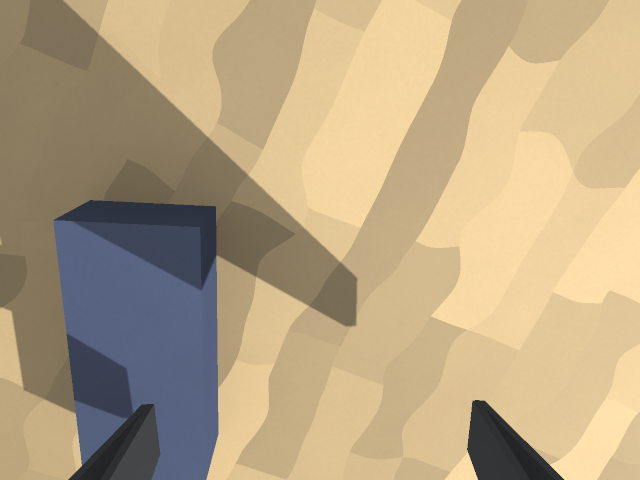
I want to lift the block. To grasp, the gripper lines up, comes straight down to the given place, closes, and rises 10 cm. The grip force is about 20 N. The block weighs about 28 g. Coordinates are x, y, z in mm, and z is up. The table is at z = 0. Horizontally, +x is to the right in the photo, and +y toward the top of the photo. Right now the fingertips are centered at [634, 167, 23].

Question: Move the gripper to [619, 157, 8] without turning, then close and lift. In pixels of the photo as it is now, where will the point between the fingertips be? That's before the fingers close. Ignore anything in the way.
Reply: [255, 423]

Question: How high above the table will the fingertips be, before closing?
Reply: 8 mm

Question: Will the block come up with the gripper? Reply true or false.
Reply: false

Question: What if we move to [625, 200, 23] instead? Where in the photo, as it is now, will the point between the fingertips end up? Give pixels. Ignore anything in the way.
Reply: [270, 286]

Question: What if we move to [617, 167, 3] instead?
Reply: [246, 375]

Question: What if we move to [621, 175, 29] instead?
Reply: [250, 417]
